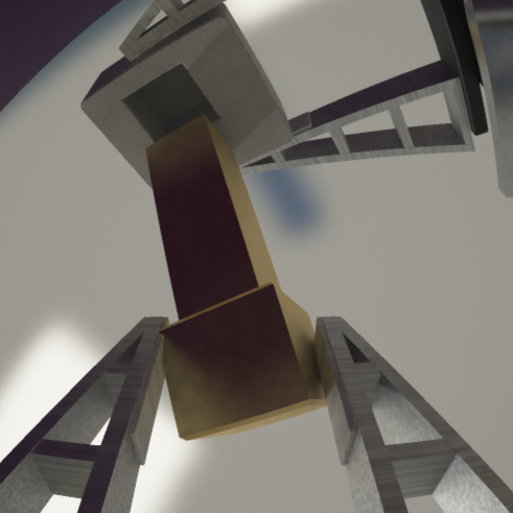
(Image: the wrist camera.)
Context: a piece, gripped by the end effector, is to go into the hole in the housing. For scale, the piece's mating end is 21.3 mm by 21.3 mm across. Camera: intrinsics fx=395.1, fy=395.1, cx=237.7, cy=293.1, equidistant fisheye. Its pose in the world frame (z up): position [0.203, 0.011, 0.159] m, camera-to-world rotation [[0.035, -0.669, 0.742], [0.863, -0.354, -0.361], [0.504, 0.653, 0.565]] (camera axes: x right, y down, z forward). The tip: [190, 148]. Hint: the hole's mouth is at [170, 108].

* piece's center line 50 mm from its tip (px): [228, 284]
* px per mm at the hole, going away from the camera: 2.8
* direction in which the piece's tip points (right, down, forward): [-0.25, -0.89, 0.37]
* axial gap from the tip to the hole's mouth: 3.9 mm
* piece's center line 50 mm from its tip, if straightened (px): [185, 259]
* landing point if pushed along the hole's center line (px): [191, 142]

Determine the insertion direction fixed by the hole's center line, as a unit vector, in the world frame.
[0.98, 0.00, -0.19]

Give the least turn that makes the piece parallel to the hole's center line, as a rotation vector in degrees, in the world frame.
[0, -19, 2]

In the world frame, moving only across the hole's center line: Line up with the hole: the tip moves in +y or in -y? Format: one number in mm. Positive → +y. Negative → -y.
+1.8

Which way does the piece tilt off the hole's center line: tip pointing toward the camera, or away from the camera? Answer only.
toward

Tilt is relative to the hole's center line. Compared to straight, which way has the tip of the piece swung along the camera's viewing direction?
Toward the camera

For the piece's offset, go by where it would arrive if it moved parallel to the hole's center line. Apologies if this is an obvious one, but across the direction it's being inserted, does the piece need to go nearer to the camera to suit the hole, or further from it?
nearer

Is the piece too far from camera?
Yes

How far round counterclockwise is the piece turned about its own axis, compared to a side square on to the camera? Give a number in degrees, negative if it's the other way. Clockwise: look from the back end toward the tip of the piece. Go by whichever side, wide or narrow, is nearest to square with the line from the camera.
+20

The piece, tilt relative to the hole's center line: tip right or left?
left

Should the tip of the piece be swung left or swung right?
It should be swung right.

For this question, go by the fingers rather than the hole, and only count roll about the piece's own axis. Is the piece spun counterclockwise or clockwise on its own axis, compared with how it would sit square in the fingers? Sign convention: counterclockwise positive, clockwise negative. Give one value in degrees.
+24
